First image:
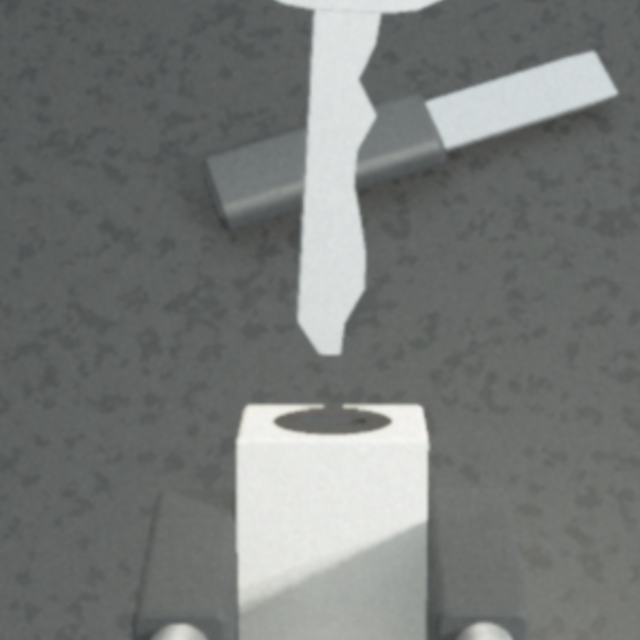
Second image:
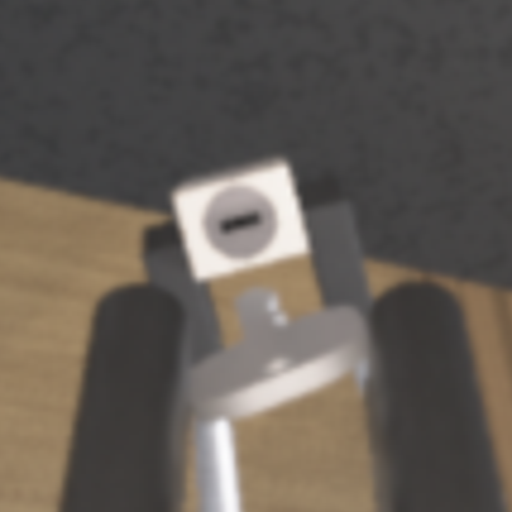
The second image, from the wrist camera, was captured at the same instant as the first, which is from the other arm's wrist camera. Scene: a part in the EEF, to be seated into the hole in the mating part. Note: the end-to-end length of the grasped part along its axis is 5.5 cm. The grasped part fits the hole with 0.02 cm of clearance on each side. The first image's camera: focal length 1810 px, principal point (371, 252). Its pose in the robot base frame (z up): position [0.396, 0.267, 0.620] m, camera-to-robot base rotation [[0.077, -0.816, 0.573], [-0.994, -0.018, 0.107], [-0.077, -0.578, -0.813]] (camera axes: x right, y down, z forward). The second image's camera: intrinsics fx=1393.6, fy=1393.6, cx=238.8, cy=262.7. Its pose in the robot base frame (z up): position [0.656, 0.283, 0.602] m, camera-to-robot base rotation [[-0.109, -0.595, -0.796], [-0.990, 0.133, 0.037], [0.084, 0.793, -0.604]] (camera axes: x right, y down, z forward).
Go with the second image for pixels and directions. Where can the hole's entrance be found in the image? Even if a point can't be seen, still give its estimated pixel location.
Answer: (240, 222)
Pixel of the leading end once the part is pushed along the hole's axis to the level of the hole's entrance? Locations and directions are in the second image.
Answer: (255, 286)
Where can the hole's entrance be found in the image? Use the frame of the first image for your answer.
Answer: (332, 421)
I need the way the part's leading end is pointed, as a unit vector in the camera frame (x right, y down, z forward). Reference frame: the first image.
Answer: [-0.06, 0.97, 0.21]
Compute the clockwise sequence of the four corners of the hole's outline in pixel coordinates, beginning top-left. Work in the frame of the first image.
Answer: (300, 418), (365, 418), (365, 423), (299, 424)
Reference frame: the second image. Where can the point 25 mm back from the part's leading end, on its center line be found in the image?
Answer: (266, 329)
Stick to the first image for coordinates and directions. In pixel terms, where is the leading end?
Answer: (328, 351)
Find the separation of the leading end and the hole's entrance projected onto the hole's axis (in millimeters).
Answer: 9.2
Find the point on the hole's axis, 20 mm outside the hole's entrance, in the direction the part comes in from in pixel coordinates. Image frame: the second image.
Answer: (237, 234)
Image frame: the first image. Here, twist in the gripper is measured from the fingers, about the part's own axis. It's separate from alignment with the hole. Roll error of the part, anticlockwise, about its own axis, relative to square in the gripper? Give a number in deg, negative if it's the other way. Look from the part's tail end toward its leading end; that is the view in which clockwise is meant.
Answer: +21
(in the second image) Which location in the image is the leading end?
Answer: (254, 294)
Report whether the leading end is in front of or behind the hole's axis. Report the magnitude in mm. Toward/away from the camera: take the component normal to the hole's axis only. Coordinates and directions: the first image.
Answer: 10.3 mm in front
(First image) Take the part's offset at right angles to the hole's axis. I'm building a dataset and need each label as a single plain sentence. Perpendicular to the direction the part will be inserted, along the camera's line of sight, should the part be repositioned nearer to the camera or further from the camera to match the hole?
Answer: It should be repositioned further from the camera.
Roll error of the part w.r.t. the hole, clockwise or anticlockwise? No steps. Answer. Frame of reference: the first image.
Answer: anticlockwise
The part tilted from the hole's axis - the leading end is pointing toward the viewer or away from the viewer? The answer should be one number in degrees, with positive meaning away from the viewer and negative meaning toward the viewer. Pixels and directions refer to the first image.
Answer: +4
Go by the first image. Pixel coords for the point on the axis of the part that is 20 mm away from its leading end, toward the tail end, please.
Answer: (340, 138)
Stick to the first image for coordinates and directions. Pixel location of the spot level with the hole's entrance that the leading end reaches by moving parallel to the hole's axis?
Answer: (328, 447)
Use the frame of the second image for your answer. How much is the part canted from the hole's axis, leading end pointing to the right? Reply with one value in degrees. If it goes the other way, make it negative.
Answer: -4
